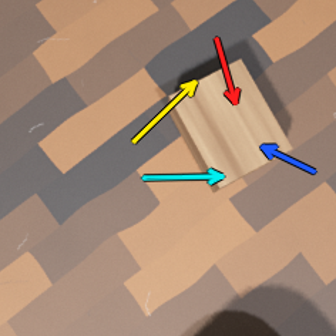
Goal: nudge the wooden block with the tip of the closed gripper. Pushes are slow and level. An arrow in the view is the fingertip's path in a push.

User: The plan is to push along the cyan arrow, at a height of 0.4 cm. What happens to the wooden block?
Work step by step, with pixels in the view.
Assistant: The push goes from [144, 177] to [221, 176].
In the view, it goes mostly right.
The center of mass is at [226, 128]. Projected to the push's height, it's at [223, 132].
The push's line passes below the center of mass.
Pushing right, below the center of mass, turns it counterclockwise.
Answer: It slides, and turns counterclockwise by about 15° (seen from above).
